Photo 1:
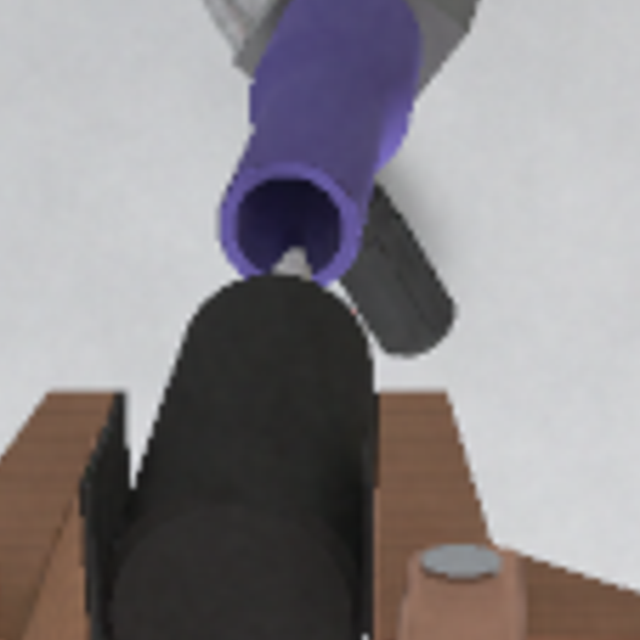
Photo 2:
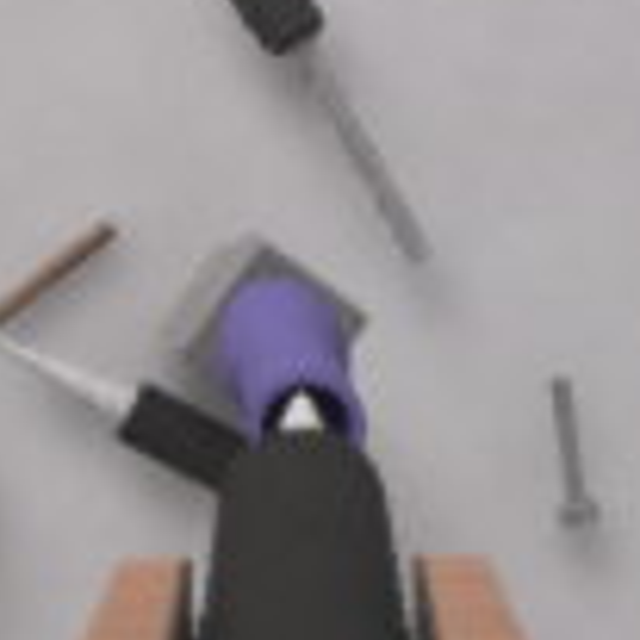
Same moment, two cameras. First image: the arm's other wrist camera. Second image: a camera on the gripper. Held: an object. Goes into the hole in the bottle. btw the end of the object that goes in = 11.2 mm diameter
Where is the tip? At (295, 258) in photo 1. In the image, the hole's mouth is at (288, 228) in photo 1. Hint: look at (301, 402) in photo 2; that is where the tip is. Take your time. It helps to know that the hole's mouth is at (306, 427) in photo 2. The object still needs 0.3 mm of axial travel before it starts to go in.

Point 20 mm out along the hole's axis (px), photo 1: (268, 288)
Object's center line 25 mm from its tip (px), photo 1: (284, 317)
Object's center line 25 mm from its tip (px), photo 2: (301, 459)
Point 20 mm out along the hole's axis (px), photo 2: (317, 460)
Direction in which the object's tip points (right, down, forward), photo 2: [0.01, -0.44, 0.90]
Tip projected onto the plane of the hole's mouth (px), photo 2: (301, 402)
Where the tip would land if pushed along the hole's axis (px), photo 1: (295, 257)
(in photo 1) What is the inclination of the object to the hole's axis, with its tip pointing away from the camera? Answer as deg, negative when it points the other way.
+6
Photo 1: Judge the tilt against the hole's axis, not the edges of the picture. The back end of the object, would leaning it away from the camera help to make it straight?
Yes
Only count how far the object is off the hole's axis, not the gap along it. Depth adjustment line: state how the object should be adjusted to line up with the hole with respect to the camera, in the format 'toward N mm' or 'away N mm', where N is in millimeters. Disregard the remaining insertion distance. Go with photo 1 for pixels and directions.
toward 3.1 mm
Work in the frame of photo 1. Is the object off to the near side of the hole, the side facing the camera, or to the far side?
far
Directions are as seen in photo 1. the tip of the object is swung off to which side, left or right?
left
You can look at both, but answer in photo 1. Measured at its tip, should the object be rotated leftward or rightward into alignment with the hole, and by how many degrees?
Rightward, 2°
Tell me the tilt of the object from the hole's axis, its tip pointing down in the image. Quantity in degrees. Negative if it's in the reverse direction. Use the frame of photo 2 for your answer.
-5
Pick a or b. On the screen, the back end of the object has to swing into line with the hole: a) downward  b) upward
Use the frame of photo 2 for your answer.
b
